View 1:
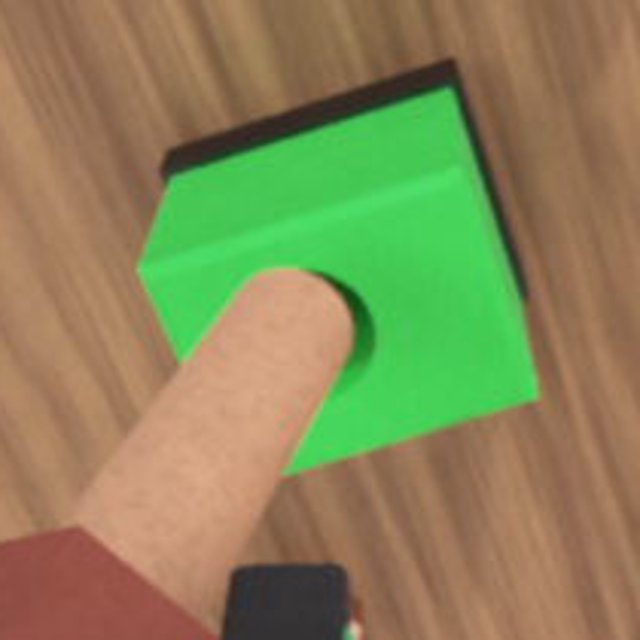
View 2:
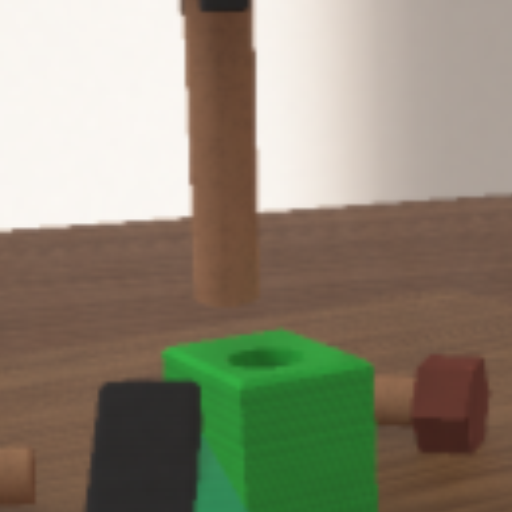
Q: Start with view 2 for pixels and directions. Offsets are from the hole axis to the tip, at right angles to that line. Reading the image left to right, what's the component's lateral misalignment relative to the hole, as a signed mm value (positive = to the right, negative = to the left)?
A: -8 mm

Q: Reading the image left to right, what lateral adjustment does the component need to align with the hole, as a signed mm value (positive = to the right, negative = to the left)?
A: +8 mm

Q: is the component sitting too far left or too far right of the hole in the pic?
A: too far left

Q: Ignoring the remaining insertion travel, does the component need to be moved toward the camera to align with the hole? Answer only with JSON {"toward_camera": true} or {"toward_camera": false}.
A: {"toward_camera": false}

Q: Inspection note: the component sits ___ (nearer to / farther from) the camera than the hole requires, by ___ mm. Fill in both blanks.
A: Nearer to, 1 mm

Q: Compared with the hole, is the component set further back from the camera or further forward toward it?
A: Further forward

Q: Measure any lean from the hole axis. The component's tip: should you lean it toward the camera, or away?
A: toward

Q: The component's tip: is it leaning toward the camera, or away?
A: away
